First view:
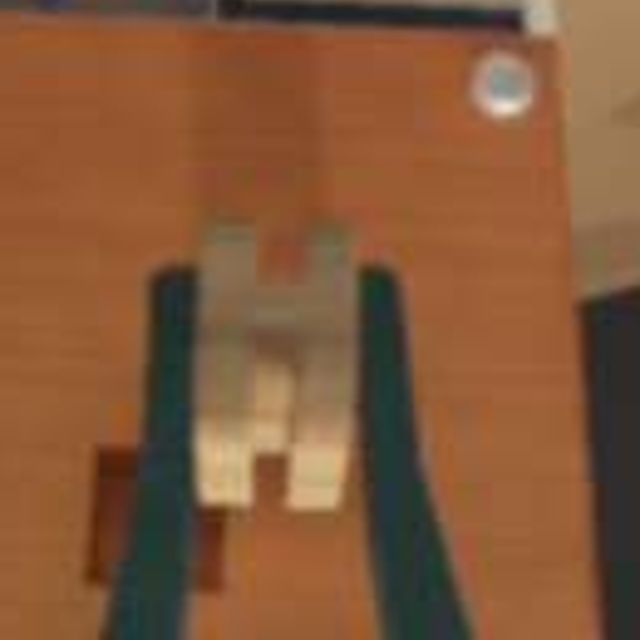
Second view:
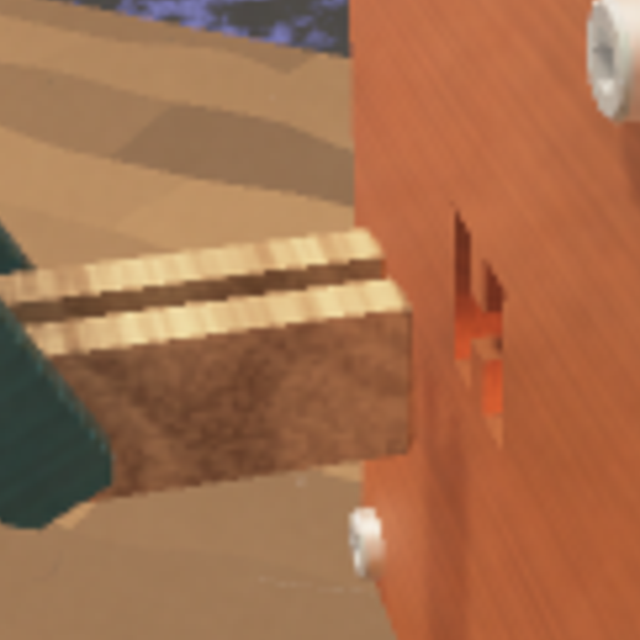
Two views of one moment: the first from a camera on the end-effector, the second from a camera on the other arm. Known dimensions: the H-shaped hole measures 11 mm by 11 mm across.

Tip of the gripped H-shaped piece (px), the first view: [271, 432]
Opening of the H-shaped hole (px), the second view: [477, 326]
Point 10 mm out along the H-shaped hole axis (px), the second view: [314, 348]
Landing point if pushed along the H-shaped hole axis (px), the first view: [270, 442]
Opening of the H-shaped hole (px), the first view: [158, 511]
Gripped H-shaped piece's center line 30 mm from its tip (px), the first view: [277, 315]
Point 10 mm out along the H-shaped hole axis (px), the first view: [154, 480]
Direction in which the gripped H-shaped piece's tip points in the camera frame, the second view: [0.96, -0.14, 0.23]
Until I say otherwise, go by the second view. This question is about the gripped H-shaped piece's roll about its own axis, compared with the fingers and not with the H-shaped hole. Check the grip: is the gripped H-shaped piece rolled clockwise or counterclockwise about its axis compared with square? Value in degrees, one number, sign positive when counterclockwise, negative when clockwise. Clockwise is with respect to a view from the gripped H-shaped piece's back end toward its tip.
-3
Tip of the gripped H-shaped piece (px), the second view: [395, 339]
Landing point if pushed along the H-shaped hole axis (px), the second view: [440, 333]
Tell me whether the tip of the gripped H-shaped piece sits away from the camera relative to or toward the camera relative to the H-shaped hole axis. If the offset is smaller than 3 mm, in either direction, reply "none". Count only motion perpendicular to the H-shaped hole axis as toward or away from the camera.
Away
